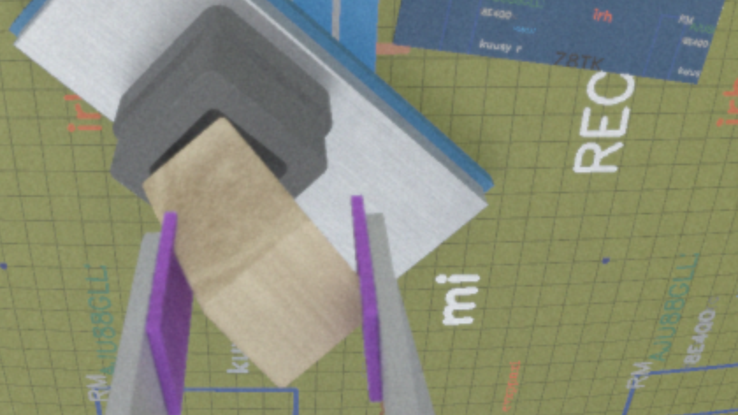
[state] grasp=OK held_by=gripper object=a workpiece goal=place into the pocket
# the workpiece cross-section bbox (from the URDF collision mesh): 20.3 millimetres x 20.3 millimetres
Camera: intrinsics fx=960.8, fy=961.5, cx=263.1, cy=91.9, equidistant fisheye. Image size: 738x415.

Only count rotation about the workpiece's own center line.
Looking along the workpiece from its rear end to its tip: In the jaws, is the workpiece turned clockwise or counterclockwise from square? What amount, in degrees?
Counterclockwise, 30°
